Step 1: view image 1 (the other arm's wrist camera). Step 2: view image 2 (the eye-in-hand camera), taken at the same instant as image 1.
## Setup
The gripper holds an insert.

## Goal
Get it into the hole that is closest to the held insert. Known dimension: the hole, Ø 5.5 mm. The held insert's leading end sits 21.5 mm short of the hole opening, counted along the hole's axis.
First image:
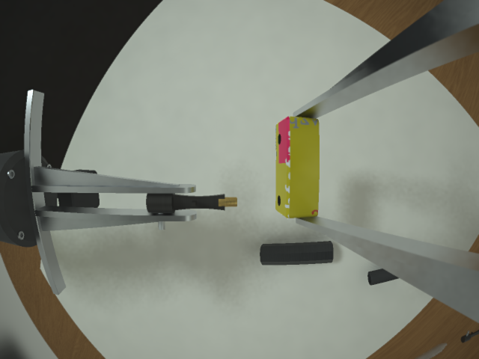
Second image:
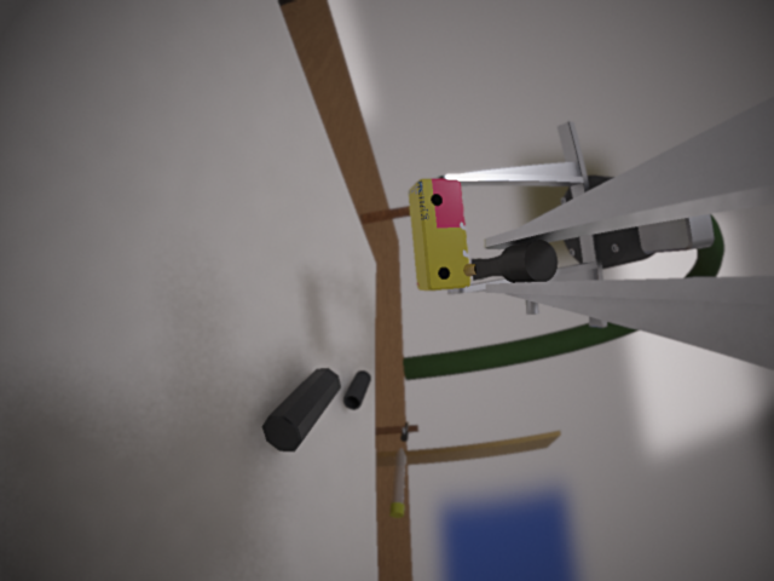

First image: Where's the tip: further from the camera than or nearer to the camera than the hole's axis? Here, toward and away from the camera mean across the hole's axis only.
nearer

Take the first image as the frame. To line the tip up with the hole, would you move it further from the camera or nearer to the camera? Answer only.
further

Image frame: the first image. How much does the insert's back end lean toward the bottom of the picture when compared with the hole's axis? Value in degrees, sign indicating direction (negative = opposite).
-0.6

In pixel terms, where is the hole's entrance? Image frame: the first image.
(279, 200)

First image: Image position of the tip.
(236, 201)

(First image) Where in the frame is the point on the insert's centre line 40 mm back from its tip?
(154, 202)

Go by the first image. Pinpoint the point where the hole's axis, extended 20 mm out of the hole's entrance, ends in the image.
(239, 201)

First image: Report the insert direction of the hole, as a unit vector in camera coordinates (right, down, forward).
[0.99, -0.01, 0.16]

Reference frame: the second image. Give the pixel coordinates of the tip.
(469, 270)

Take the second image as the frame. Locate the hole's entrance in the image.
(444, 273)

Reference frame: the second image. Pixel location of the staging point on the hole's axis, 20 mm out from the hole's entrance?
(464, 271)

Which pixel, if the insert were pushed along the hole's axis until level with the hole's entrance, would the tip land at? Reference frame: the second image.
(447, 272)

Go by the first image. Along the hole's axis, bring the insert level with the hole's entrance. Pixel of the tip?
(279, 200)
